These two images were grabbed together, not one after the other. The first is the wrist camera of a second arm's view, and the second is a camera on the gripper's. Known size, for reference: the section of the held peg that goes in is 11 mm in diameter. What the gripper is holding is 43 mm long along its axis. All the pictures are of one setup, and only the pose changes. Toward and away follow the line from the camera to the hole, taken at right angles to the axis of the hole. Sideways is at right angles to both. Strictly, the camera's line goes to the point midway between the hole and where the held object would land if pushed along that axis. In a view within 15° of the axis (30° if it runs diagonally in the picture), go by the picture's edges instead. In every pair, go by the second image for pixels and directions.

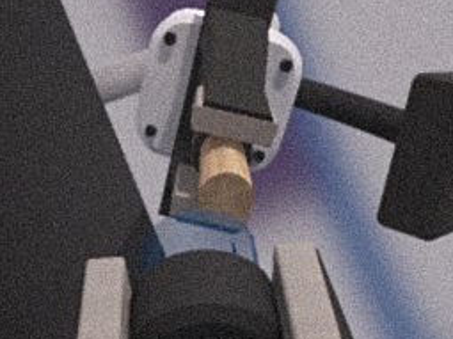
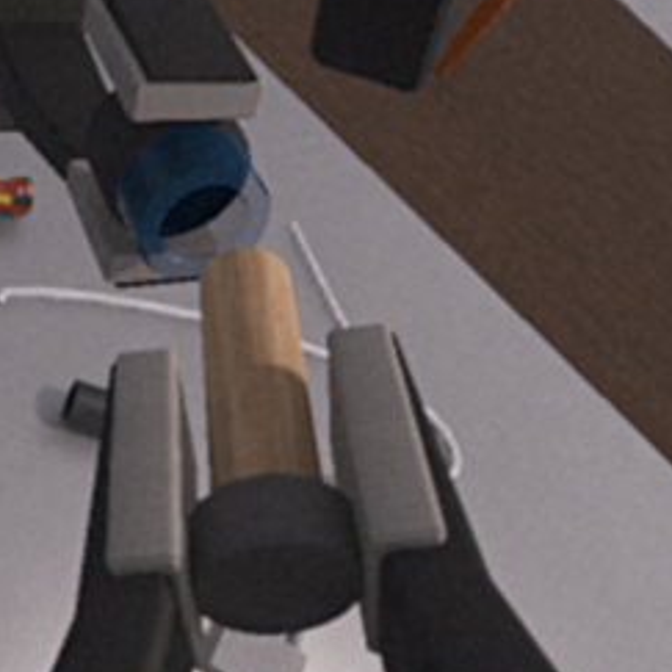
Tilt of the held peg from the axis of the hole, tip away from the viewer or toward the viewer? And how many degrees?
12° away

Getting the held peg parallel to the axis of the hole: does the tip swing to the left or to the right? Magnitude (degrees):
14° left

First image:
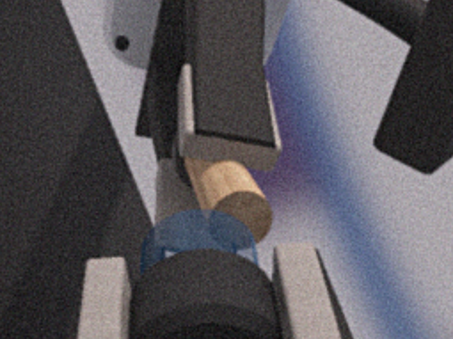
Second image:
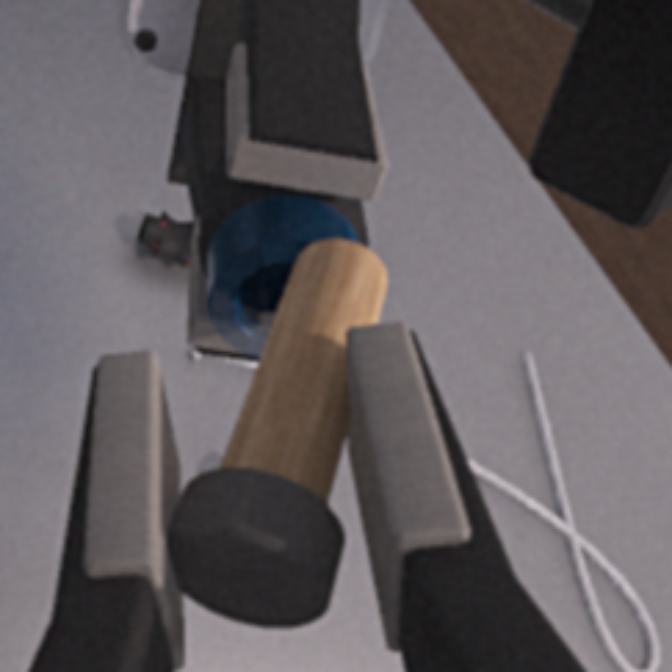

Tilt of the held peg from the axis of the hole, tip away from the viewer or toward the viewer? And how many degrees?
0°

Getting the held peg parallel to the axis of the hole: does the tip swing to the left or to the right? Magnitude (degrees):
17° left

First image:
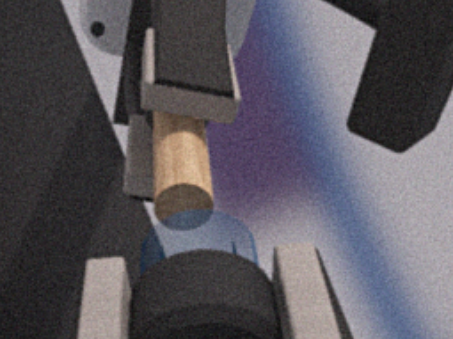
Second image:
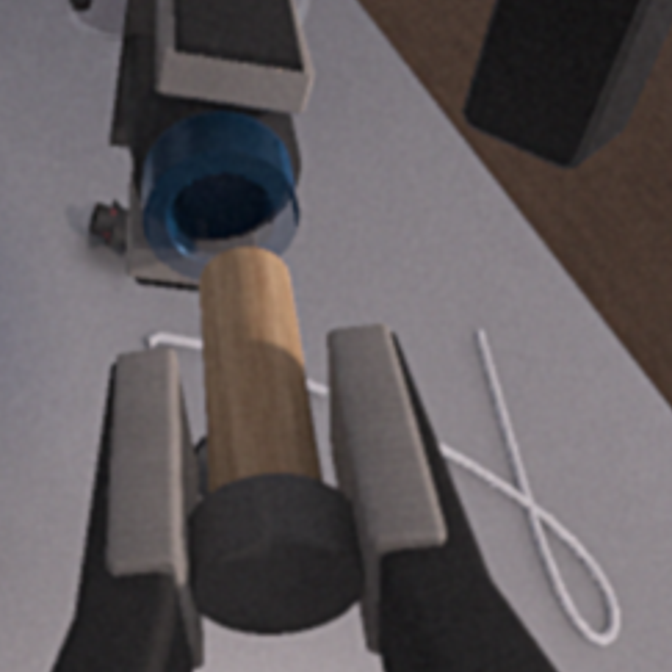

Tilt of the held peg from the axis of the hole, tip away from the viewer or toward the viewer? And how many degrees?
0°

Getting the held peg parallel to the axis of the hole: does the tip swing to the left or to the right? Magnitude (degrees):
0°
